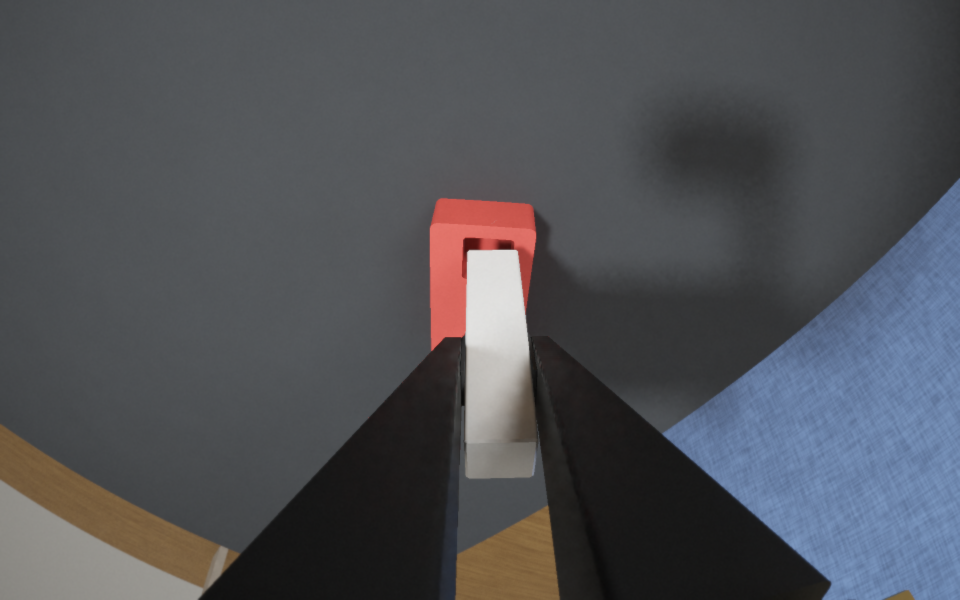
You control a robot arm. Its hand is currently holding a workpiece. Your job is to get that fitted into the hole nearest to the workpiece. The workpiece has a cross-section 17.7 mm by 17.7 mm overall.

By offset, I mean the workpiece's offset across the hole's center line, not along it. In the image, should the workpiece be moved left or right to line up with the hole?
Left

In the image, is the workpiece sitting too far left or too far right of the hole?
Right

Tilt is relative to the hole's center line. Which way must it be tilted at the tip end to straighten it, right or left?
right

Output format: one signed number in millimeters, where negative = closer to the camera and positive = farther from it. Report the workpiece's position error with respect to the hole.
-0.8

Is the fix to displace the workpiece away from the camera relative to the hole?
Yes

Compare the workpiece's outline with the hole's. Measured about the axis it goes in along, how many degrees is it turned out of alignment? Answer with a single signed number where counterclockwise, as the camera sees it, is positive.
+3 degrees

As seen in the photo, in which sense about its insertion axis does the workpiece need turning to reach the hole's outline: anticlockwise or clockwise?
clockwise

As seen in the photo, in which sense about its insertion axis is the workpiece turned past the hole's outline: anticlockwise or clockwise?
anticlockwise
